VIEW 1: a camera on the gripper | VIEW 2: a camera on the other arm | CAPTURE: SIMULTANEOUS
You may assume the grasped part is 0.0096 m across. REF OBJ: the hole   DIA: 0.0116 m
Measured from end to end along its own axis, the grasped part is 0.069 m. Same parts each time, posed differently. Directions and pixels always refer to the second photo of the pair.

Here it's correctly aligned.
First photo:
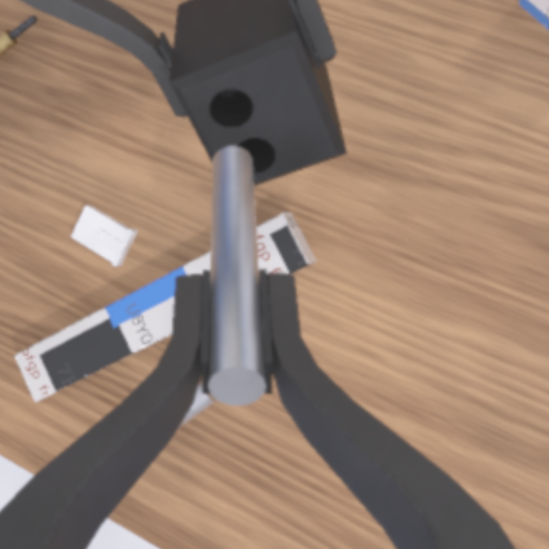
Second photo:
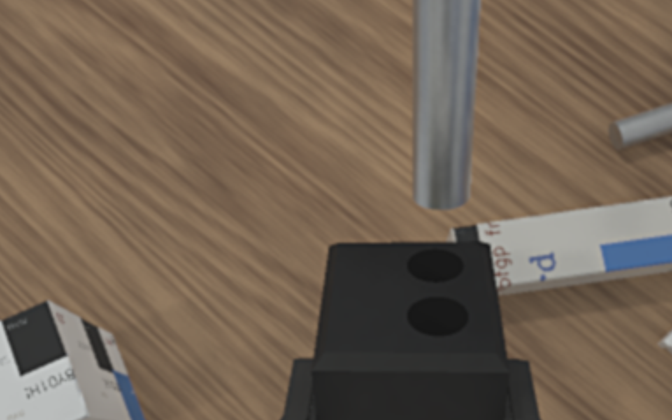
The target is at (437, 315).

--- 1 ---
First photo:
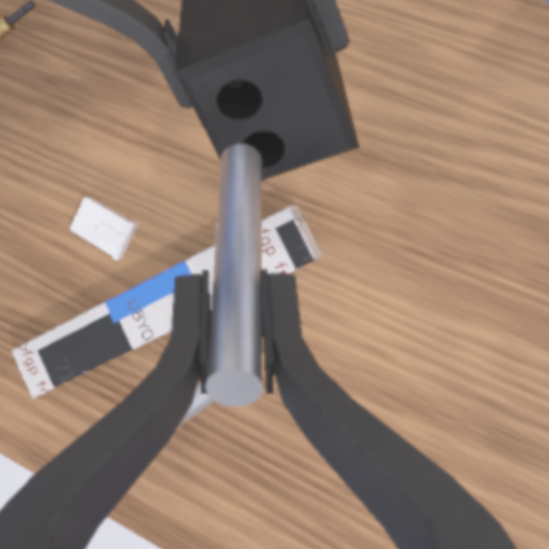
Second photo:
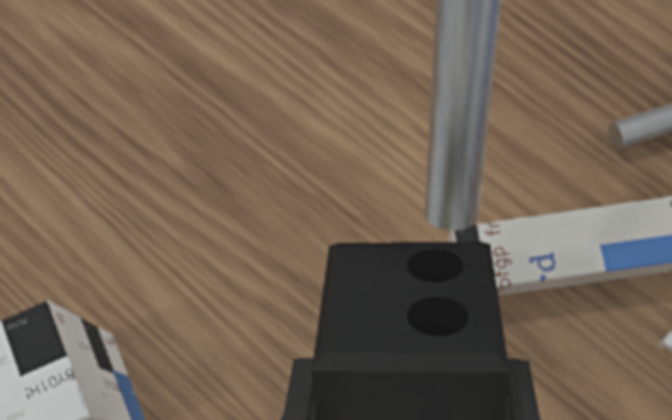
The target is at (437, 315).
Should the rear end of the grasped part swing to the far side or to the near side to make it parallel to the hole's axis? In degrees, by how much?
far side, 0.8°

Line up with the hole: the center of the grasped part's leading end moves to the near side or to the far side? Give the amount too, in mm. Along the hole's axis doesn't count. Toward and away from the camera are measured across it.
near side, 5 mm

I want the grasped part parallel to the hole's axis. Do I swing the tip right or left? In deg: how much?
right, 1.9°
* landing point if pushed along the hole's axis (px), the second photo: (448, 298)

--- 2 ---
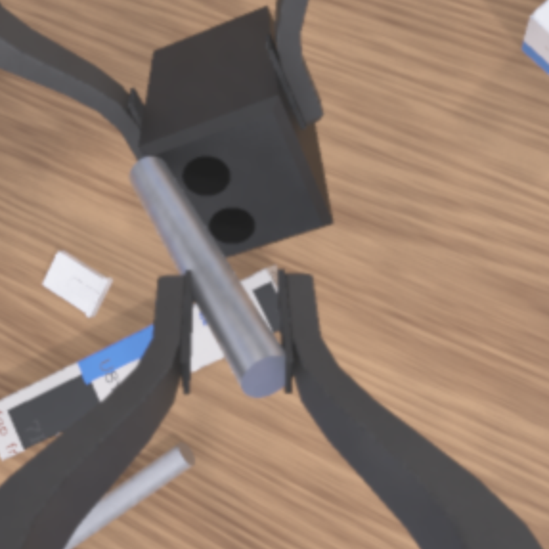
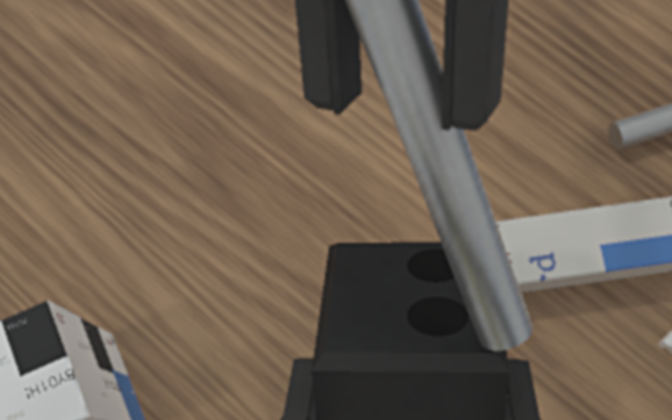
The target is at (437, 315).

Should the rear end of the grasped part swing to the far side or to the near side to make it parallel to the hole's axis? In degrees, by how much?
near side, 5.0°

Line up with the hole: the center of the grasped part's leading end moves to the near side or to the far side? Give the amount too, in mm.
far side, 6 mm

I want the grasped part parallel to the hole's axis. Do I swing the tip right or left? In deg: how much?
left, 20.7°
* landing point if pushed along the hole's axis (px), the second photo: (505, 341)

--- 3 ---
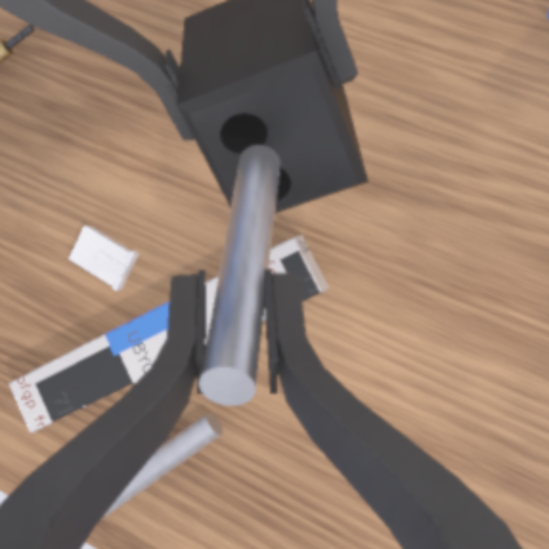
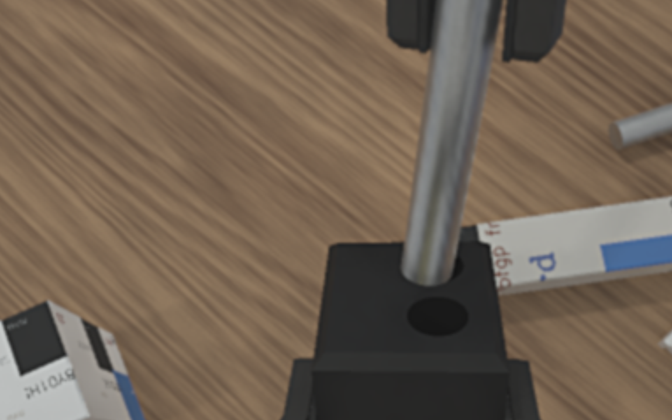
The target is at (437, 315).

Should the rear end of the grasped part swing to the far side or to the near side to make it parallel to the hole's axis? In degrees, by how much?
far side, 1.8°

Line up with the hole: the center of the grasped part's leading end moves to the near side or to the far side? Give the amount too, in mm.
near side, 4 mm

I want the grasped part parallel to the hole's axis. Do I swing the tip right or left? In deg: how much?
right, 6.5°
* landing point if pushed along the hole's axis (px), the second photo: (425, 301)

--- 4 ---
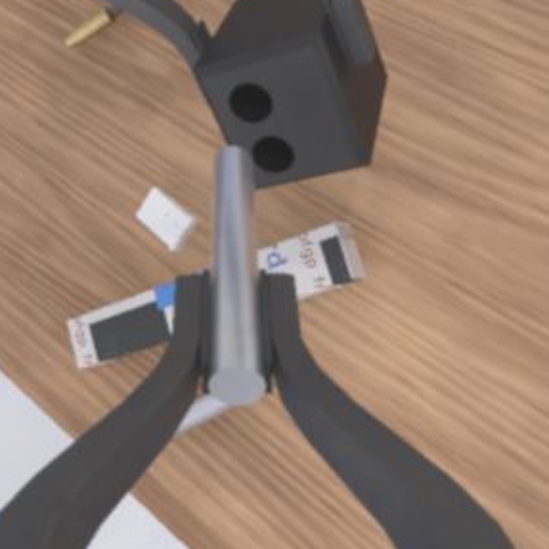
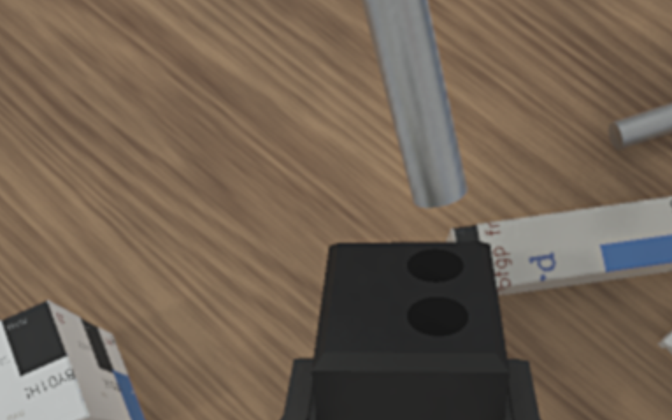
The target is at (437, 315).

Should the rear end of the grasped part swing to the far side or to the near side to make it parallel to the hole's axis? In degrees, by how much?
near side, 5.2°

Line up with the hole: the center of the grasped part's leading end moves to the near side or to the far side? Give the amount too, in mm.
near side, 3 mm

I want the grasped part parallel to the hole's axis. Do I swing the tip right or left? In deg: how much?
left, 13.3°
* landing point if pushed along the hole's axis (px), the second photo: (436, 305)
